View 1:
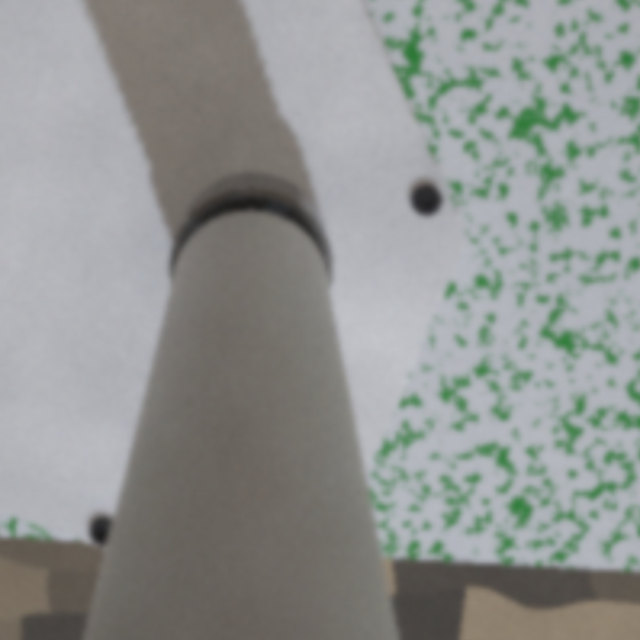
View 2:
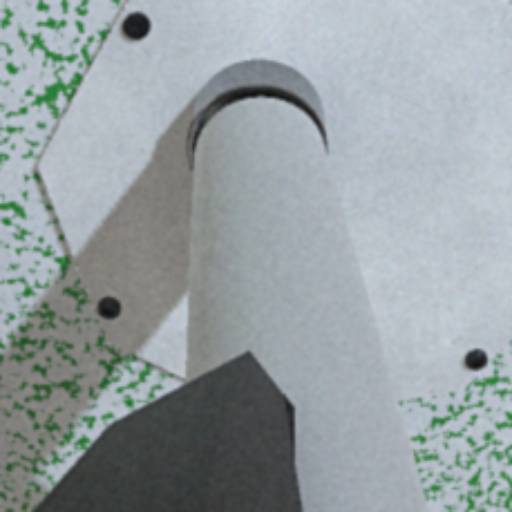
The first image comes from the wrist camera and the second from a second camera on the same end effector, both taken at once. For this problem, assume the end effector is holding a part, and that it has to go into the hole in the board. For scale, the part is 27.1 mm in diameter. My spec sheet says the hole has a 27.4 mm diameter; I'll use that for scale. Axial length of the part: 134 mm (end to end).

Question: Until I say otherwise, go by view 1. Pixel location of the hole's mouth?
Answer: (251, 269)
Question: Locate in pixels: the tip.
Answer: (250, 284)
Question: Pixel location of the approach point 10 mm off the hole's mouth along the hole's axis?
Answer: (250, 286)
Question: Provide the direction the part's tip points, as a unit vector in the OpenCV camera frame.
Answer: [0.03, -0.28, 0.96]
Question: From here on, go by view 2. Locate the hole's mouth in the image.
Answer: (256, 150)
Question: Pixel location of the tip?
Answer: (260, 159)
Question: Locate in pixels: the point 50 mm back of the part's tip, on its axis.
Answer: (273, 272)
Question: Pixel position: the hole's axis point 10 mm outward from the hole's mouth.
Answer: (255, 169)
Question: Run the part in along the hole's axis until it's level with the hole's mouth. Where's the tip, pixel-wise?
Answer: (260, 148)
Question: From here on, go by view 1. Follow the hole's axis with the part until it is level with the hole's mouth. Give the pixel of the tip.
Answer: (250, 274)
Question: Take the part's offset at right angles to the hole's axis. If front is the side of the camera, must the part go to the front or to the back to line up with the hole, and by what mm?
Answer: To the front, 1 mm.
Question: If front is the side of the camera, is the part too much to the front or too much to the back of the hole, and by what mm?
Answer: Too much to the back, 1 mm.
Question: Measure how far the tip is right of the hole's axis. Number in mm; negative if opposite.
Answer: 0
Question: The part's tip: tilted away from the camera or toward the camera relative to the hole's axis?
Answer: toward
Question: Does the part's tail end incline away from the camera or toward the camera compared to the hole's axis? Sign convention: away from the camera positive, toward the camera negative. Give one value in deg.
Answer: +5
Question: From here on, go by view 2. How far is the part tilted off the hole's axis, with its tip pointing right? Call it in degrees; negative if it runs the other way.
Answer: -4
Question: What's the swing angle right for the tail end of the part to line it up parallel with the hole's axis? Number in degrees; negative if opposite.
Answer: -4
